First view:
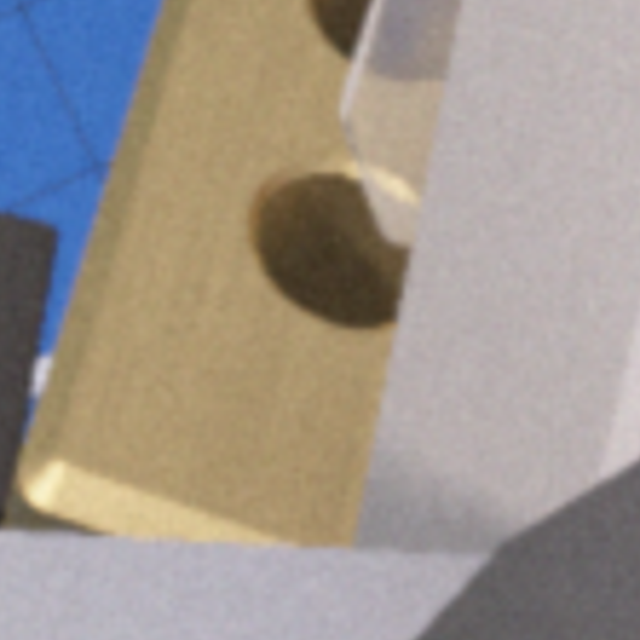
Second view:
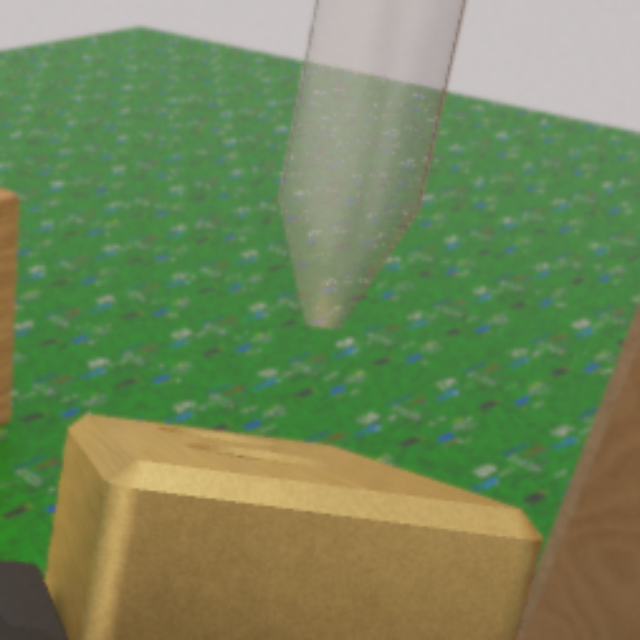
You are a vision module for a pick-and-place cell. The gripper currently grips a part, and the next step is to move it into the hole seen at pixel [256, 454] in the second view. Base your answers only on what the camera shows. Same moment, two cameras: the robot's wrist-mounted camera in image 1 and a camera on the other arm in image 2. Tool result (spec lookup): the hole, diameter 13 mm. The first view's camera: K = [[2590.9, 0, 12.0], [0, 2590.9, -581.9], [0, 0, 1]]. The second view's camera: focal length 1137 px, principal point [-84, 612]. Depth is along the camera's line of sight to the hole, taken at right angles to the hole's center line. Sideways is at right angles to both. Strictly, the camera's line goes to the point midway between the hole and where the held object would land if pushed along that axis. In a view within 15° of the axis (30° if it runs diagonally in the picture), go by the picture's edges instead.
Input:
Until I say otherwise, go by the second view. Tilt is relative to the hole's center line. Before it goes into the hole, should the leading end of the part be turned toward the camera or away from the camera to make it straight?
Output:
toward

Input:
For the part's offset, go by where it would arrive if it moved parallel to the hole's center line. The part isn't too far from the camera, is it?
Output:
No, it isn't.
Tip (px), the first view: [401, 224]
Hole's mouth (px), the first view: [347, 242]
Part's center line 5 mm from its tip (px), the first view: [417, 181]
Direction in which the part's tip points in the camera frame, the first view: [-0.11, 0.76, 0.64]
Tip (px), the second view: [322, 326]
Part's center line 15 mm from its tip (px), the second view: [357, 157]
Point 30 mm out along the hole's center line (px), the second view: [315, 149]
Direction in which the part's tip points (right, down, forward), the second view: [-0.10, 0.94, 0.32]
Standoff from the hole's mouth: 1.32 cm
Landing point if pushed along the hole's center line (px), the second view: [294, 465]
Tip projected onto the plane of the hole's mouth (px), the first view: [355, 343]

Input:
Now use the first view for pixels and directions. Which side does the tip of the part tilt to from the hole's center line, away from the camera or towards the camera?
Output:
Away

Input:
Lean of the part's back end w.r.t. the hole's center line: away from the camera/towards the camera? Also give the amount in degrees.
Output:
4.6 degrees towards
